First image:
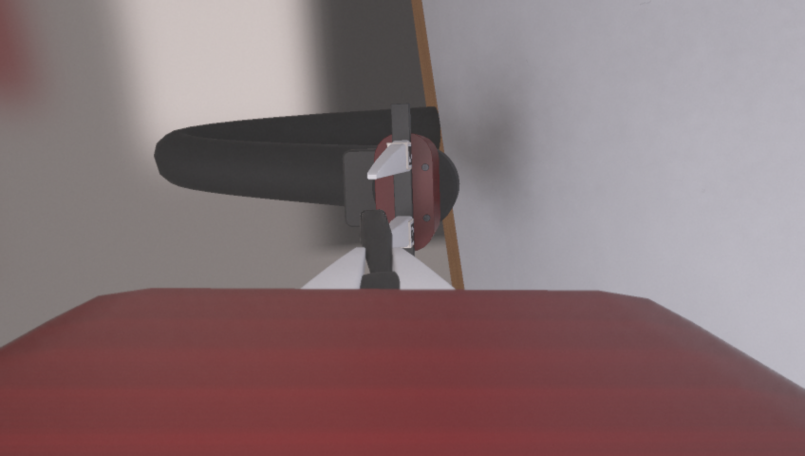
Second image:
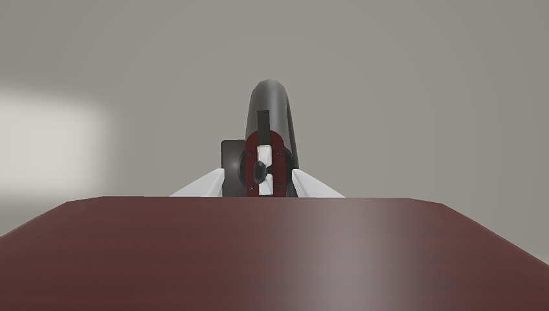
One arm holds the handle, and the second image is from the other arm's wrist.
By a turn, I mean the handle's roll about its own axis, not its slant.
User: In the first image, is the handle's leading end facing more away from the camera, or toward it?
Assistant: away
